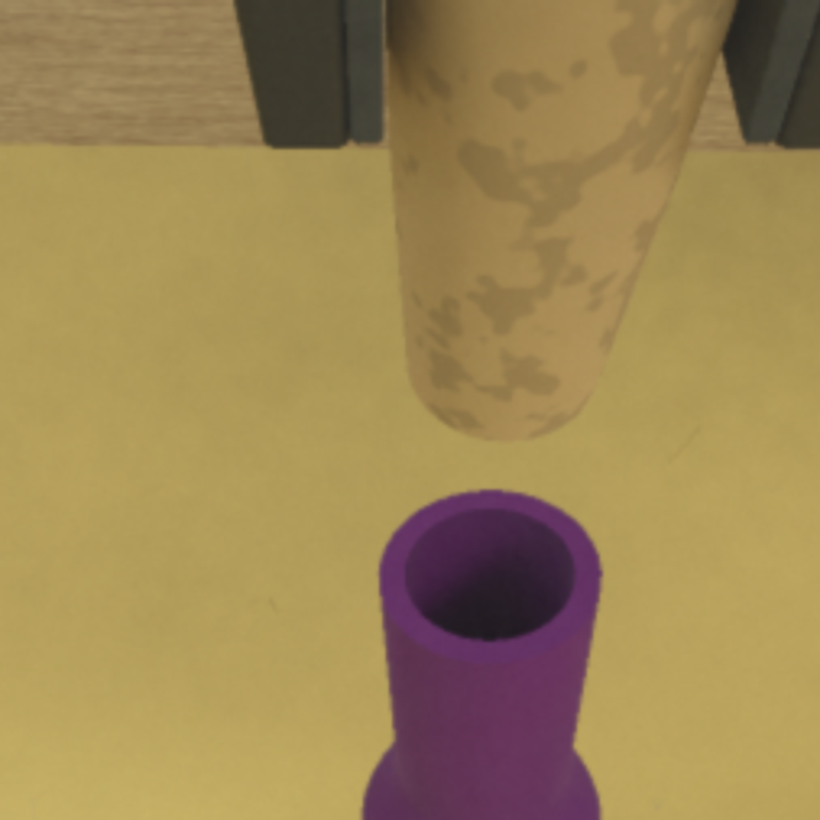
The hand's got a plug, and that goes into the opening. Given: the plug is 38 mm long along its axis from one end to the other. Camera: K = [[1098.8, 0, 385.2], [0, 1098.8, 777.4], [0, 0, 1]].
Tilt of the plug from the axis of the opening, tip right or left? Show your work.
Tip at (502, 359)
20 mm back along its center line: (536, 132)
If it were straight, that would be at (514, 90)
The difference has a component of 23.9 px right
At about 16.7 px/mm, that's 23.9 / 16.7 = 1.4 mm
Its tail end leans asin(1.4 / 20) = 4° that way, so its tip points left
Answer: left

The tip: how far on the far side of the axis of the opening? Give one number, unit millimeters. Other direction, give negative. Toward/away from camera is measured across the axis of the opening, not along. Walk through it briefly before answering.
Tip at (502, 359), opening at (489, 572)
Gap along the axis ≈ 33.7 mm
Pushed straight in, it lands at (491, 627)
Its miss has a component of 55.0 px towards the camera
Scale that way ≈ 7.53 px/mm
Offset = 55.0 / 7.53 = 7.3 mm
Answer: -7.3

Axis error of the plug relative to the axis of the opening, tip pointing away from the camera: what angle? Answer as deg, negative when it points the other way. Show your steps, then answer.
If it were straight, the plug would be seen about 50° from end-on
It's seen about 40° from end-on
Its tail end leans 50 - 40 = 10° towards the camera, so its tip points away from the camera
Answer: 10
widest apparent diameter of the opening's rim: 171 px
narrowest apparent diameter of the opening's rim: 132 px
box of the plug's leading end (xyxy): [406, 282, 599, 441]
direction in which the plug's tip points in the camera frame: [0.00, 0.32, 0.95]
